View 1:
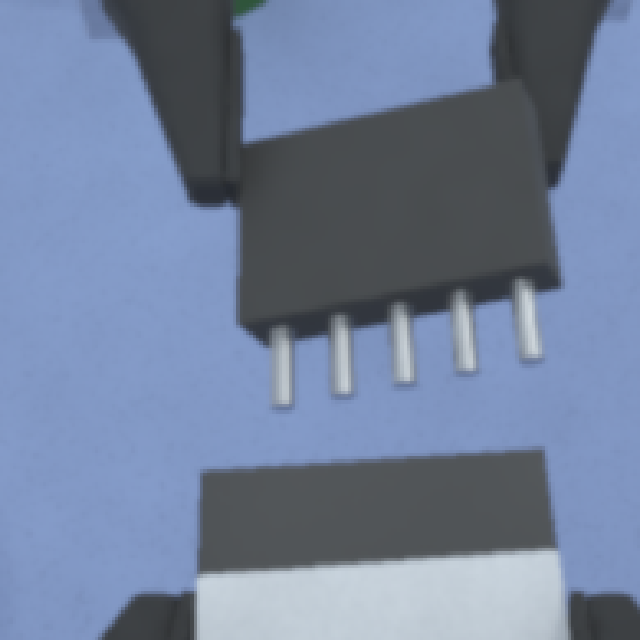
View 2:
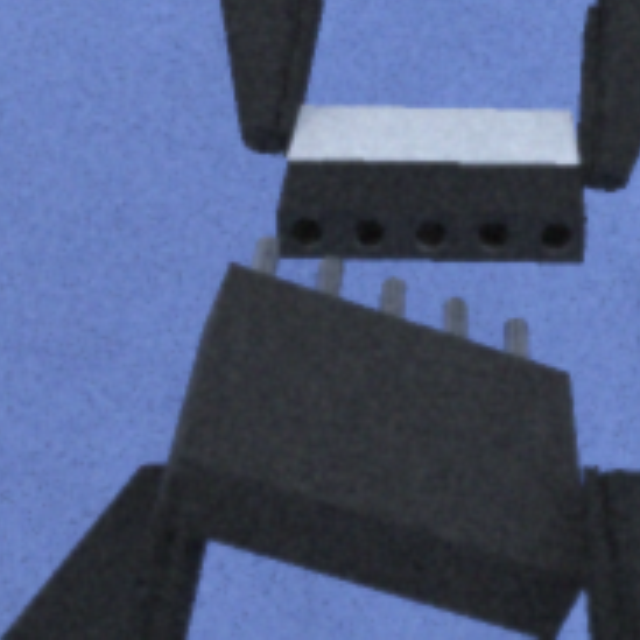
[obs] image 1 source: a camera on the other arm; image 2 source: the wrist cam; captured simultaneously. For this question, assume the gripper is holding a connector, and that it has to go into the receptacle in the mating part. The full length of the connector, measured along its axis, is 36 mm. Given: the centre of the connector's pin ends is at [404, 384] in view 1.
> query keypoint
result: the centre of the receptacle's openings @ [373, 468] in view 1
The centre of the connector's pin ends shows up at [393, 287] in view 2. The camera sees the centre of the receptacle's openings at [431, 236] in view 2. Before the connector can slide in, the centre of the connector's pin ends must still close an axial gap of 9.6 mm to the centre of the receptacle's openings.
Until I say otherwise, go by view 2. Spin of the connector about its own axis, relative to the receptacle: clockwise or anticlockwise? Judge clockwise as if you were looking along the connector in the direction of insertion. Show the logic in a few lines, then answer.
Across its leading end, its midline runs from [256, 242] to [526, 331]
Matched to the receptacle, that would run from [248, 285] to [538, 290]
So it's rolled about 21° clockwise
So: Clockwise
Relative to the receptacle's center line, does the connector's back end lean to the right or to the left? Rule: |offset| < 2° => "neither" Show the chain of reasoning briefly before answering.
Leading end at [393, 287]
30 mm back along its center line: [377, 495]
If it were straight, that would be at [377, 495]
The difference has a component of 0.0 px to the left
At about 10.12 px/mm, that's 0.0 / 10.12 = 0.0 mm
Its back end leans asin(0.0 / 30) = 0° that way
So: neither
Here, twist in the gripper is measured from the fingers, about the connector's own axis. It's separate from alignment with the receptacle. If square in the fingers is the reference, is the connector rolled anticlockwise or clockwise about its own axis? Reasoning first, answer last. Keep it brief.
Across its leading end, its midline runs from [256, 242] to [526, 331]
Square in the fingers, that would run from [248, 285] to [538, 290]
So it's rolled about 21° clockwise
So: Clockwise
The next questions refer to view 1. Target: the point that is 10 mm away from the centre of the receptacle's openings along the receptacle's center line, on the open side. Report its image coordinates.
[369, 383]
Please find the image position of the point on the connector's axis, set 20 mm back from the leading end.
[394, 233]
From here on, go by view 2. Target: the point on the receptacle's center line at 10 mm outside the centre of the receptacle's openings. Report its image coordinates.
[429, 290]
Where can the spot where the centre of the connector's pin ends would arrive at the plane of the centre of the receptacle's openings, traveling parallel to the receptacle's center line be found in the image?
[397, 236]
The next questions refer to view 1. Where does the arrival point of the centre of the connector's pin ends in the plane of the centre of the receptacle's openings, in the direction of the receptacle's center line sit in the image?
[410, 466]
